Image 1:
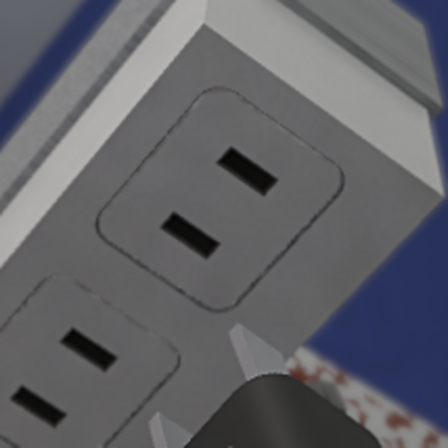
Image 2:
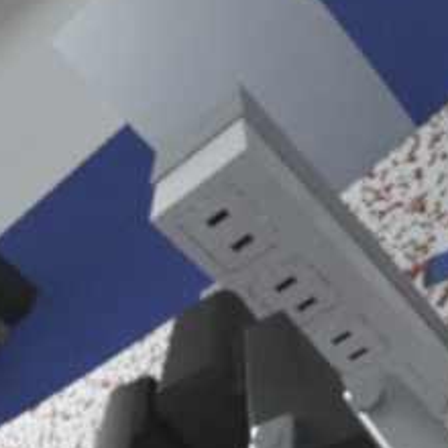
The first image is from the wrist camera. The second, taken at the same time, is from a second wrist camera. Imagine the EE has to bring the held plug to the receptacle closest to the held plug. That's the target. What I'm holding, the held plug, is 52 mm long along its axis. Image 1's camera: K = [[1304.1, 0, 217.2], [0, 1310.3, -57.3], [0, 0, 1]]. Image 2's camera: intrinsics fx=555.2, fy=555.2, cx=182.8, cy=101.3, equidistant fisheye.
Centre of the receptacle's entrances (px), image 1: (218, 203)
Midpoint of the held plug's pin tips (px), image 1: (214, 385)
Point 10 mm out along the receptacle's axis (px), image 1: (214, 245)
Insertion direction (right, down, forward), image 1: [0.05, -0.34, 0.94]
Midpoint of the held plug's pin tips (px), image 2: (226, 305)
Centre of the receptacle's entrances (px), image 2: (230, 230)
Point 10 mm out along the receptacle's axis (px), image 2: (231, 248)
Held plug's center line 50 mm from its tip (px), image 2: (221, 419)
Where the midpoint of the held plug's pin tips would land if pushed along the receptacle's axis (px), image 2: (224, 225)
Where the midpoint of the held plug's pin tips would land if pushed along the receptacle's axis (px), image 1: (230, 189)

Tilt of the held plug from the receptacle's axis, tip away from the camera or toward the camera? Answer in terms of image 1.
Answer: Away

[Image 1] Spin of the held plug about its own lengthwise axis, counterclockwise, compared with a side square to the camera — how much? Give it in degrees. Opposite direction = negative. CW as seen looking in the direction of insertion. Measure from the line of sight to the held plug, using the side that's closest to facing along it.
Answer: 31.5

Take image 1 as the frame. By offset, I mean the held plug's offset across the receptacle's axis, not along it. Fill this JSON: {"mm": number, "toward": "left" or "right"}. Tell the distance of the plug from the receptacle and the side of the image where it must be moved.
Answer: {"mm": 1.4, "toward": "left"}

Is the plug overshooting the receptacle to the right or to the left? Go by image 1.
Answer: right

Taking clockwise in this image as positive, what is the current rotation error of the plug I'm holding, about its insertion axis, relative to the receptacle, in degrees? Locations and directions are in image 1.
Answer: +5.4°

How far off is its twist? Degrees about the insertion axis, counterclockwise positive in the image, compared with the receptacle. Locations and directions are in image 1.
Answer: -5.4

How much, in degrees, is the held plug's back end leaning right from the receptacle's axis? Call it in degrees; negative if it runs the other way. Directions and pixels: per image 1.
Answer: 13.9

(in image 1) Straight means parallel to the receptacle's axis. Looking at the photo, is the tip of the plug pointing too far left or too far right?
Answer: It's pointing too far left.

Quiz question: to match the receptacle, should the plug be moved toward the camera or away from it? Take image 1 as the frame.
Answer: Away from it

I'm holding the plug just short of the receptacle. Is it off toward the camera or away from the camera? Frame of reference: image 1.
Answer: It's off toward the camera.
